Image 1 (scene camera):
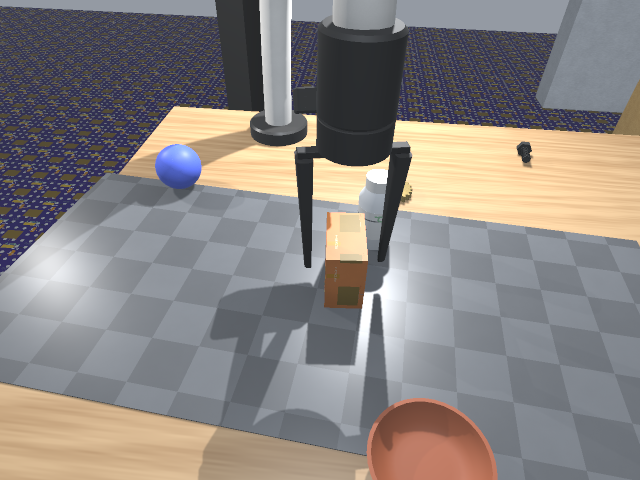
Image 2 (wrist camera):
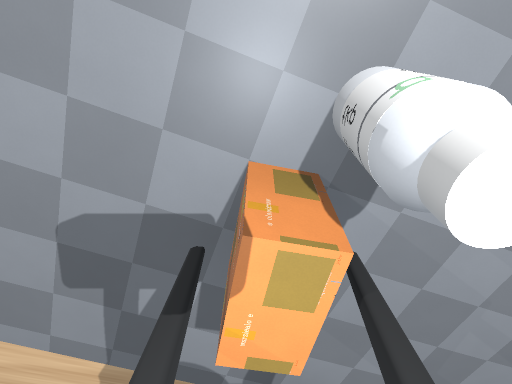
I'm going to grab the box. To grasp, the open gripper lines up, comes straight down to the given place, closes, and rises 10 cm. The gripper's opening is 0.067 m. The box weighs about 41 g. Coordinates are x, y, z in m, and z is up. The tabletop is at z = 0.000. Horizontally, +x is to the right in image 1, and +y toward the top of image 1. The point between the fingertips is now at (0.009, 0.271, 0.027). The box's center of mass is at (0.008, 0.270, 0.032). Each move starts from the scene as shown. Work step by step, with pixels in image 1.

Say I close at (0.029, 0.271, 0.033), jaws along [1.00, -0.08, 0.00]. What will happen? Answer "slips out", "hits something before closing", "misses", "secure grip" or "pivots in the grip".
Open fingertips: (331, 256) and (399, 261)
Their height above the table: 0.033 m
Way in: a finger hits the box at (328, 234).
Answer: hits something before closing

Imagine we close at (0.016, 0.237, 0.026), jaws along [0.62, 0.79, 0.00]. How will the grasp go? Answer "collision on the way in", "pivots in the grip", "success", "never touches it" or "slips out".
Open fingertips: (332, 310) and (373, 269)
Their height above the table: 0.026 m
Way in: clear.
The fingers overlap it by 0.039 m from their tips.
They meet a corner or a slope.
That's too steep for friction to hold.
Answer: slips out

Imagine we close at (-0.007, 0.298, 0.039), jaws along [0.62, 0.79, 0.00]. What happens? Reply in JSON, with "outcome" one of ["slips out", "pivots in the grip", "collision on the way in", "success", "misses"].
Open fingertips: (307, 253) and (347, 220)
Their height above the table: 0.039 m
Way in: clear.
The fingers overlap it by 0.026 m from their tips.
They meet a corner or a slope.
That's too steep for friction to hold.
Answer: {"outcome": "slips out"}
